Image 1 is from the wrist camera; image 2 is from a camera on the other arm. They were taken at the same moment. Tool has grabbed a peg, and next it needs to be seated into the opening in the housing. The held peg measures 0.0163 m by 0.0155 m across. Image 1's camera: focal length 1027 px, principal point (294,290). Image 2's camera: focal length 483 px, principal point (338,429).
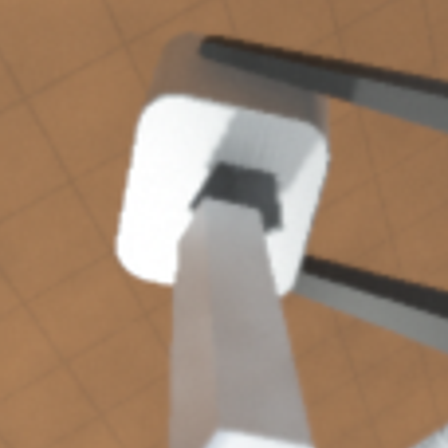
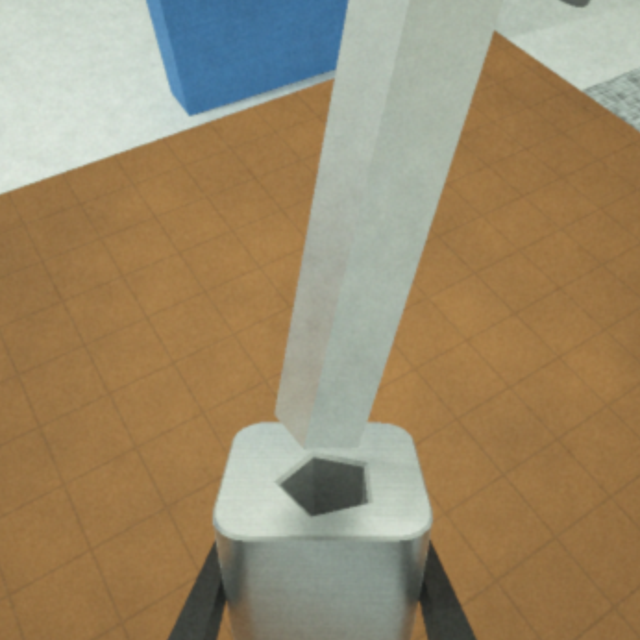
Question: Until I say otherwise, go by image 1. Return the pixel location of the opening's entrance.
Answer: (238,205)

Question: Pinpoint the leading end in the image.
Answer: (222,239)

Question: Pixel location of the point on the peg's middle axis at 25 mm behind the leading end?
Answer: (228,291)

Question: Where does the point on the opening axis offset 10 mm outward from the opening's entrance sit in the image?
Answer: (235,231)

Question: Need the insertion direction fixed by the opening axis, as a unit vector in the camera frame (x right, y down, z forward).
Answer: [0.00, -0.53, 0.85]

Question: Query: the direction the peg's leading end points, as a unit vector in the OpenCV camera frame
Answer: [-0.10, -0.37, 0.92]

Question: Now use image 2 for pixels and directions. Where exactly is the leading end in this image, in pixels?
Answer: (321,423)

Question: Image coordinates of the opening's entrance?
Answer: (327,481)

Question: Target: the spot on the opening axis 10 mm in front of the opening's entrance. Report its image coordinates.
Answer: (327,438)

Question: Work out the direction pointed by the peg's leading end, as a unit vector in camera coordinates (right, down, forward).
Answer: [-0.22, 0.78, 0.59]

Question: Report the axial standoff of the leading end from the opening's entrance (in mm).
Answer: 12

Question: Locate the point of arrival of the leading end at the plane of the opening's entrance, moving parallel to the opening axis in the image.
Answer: (321,474)

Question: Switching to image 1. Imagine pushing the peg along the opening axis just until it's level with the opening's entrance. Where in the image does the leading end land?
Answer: (226,208)

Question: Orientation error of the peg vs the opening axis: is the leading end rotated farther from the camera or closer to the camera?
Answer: farther

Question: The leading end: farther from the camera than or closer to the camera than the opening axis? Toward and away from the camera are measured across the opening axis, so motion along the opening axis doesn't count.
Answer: farther

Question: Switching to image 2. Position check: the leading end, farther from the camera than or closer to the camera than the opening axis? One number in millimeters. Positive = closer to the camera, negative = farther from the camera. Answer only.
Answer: -2

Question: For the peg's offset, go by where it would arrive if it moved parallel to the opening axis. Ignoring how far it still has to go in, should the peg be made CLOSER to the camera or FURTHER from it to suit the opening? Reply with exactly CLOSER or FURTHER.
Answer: CLOSER
